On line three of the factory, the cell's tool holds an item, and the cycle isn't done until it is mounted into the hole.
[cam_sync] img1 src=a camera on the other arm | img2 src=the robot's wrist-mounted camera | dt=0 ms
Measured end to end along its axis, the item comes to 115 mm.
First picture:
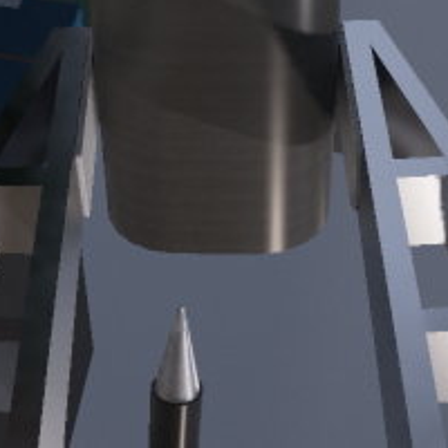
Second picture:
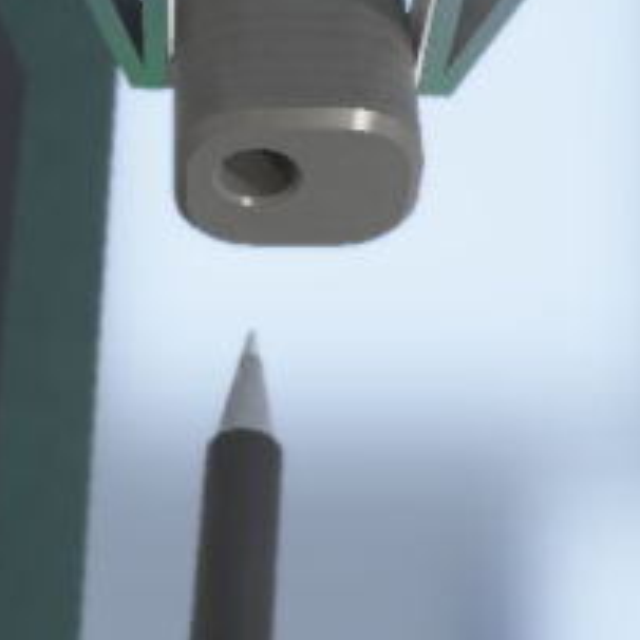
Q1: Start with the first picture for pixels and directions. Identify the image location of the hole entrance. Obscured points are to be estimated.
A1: [182, 208]
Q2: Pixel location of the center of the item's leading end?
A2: [181, 306]
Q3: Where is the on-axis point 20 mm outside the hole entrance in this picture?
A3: [187, 314]
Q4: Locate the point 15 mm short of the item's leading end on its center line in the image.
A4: [177, 384]
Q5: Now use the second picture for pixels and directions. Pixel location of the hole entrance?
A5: [257, 178]
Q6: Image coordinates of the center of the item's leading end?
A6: [252, 331]
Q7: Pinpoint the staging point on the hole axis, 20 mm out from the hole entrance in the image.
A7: [261, 328]
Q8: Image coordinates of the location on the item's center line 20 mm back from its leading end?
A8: [242, 487]
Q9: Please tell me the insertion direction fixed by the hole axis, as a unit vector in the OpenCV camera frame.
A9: [0.02, -0.90, 0.43]
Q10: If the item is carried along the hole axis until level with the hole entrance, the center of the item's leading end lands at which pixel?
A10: [249, 184]
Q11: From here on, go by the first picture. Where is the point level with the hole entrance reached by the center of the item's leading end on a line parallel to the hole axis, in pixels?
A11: [176, 202]
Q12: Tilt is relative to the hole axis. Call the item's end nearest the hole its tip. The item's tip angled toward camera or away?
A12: away
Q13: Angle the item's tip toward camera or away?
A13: toward
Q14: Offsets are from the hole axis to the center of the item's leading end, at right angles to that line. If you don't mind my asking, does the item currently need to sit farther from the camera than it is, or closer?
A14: closer
